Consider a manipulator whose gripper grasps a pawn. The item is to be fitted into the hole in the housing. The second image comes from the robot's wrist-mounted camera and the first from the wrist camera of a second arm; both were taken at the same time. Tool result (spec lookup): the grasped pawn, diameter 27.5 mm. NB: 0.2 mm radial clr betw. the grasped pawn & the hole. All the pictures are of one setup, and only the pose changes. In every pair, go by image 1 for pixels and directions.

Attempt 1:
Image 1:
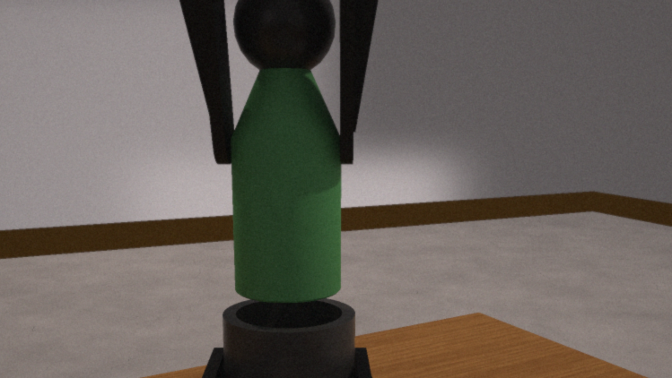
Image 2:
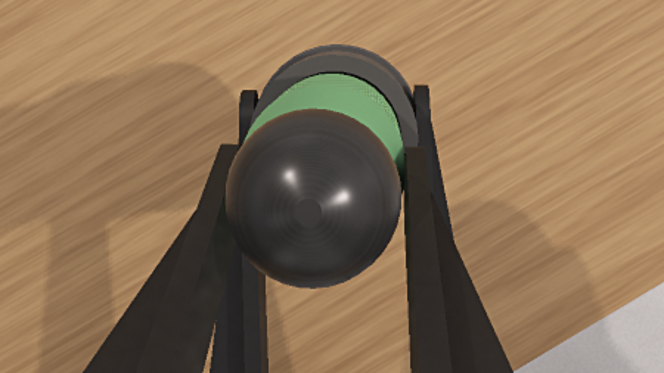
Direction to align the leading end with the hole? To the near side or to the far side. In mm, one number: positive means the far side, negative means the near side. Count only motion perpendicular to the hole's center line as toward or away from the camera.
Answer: -0.1
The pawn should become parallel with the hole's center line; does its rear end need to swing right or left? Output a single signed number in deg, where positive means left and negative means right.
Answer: -0.2
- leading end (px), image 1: (288, 289)
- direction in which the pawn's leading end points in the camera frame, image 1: [0.00, 0.98, 0.20]
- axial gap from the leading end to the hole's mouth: 6.2 mm

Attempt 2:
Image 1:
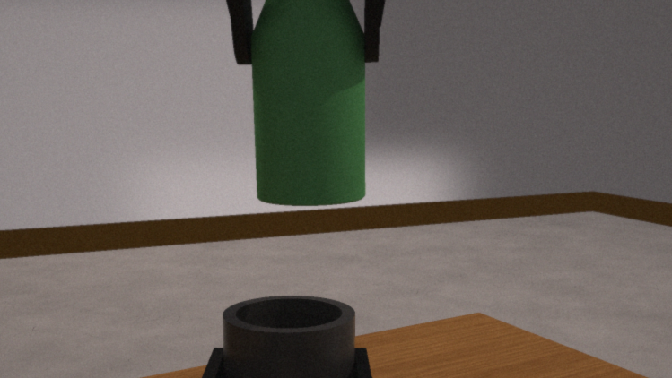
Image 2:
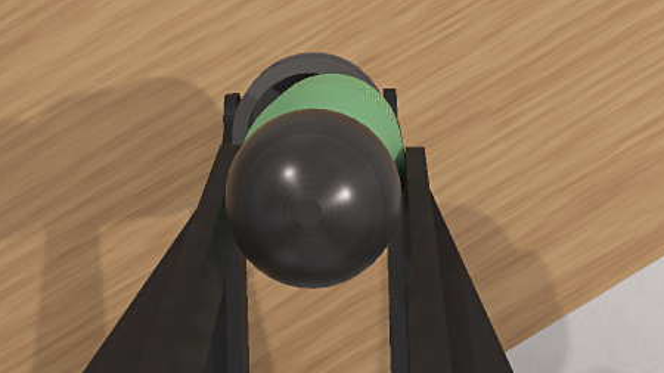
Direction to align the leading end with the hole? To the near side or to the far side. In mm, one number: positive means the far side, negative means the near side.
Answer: -0.1
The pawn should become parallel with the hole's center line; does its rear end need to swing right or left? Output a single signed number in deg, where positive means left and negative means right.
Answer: -1.0
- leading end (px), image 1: (311, 197)
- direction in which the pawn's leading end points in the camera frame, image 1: [0.02, 0.97, 0.24]
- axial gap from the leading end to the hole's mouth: 30.2 mm

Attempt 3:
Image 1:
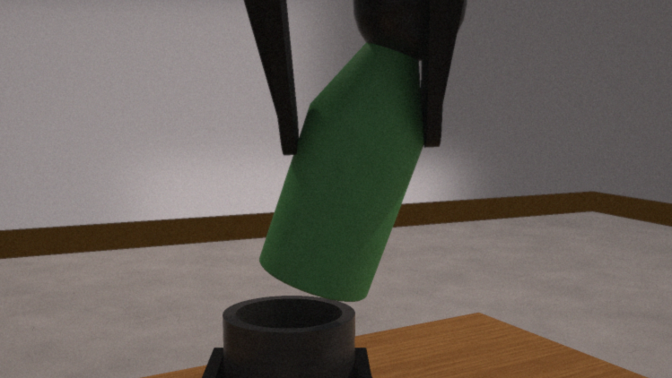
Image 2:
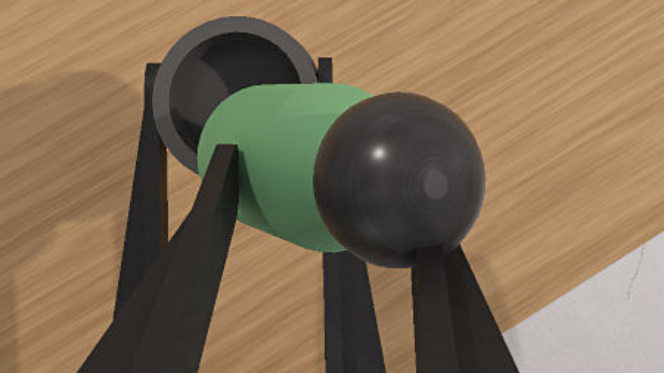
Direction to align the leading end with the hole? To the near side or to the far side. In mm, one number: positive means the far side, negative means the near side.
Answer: 11.9
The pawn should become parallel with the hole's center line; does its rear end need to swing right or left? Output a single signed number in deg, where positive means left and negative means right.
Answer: 18.7
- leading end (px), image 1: (312, 277)
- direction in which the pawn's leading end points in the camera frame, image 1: [-0.32, 0.92, 0.24]
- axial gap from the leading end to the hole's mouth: 12.0 mm
